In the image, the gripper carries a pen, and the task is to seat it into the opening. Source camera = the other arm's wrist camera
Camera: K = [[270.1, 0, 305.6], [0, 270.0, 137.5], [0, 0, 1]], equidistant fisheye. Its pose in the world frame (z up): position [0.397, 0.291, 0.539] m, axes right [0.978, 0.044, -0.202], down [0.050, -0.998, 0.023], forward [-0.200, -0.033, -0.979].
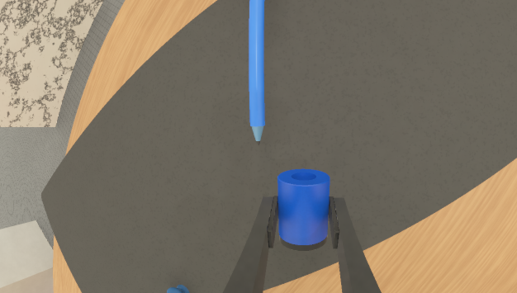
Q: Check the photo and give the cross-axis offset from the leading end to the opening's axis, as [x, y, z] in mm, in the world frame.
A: [26.8, -2.0, 12.7]
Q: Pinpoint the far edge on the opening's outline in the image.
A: x=302, y=172
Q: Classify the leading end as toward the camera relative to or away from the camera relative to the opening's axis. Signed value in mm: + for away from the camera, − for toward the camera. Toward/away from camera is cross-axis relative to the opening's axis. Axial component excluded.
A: +20.4
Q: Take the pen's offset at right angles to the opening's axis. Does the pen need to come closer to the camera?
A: Yes.
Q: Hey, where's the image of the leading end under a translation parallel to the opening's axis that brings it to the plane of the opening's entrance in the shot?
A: x=258, y=164
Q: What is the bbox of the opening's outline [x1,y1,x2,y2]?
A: [291, 172, 316, 180]
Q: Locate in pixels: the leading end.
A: x=258, y=145
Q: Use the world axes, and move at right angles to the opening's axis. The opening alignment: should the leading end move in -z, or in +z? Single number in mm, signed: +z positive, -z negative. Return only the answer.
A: +12.7
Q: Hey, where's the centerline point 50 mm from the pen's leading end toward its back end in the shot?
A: x=256, y=47
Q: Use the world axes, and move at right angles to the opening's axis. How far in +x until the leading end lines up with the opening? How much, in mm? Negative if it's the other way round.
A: +26.8
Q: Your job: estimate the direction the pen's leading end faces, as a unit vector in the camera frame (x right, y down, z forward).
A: [0.00, 0.98, 0.19]
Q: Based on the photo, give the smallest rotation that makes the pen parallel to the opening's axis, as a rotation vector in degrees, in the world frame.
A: [0, 0, -1]
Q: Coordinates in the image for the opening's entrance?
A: x=303, y=176
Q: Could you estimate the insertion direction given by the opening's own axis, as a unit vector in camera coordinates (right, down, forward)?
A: [-0.01, 0.98, 0.18]
